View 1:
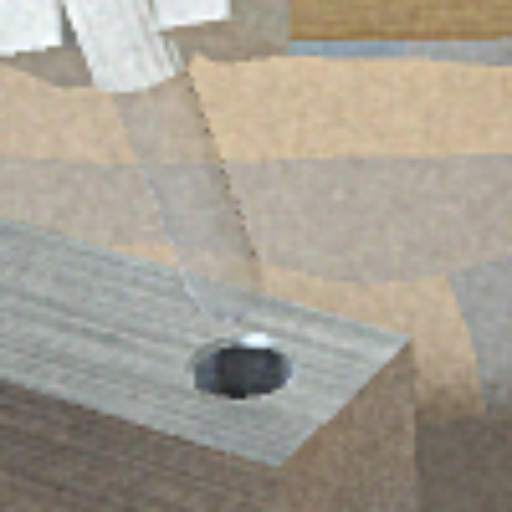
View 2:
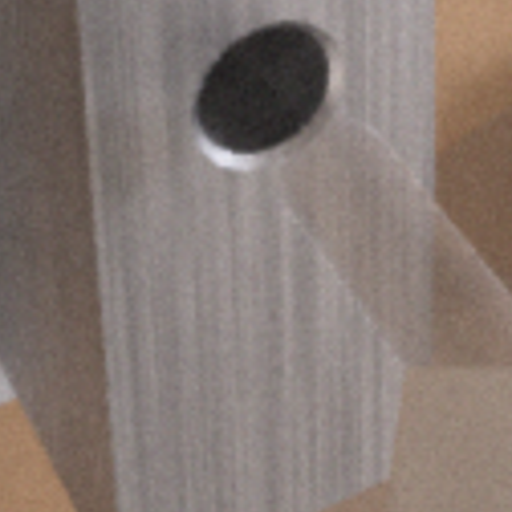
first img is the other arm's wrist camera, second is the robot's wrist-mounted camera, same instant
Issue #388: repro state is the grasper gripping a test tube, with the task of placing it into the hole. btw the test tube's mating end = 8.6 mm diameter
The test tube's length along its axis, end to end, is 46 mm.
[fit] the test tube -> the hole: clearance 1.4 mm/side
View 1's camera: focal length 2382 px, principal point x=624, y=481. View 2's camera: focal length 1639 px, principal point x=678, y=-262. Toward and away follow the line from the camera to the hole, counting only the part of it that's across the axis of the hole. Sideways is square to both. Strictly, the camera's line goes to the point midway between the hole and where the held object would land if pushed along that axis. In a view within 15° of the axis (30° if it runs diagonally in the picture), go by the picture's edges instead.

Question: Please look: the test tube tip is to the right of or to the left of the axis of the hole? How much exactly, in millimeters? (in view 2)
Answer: 0.0 mm
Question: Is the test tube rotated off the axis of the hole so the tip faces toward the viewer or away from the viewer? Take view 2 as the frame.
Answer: toward
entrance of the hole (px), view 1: x=242, y=366
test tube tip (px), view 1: x=238, y=314
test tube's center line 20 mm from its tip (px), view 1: x=179, y=160
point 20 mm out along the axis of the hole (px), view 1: x=230, y=215
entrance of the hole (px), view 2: x=269, y=95
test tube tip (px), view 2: x=308, y=138
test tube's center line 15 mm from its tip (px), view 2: x=413, y=274
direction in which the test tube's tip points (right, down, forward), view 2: [-0.64, -0.52, 0.57]
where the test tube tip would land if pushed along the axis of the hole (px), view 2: x=269, y=95
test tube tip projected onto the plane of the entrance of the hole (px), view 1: x=242, y=366
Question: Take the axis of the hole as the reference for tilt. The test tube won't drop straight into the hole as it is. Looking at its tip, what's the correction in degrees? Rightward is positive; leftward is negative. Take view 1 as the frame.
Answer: -15°
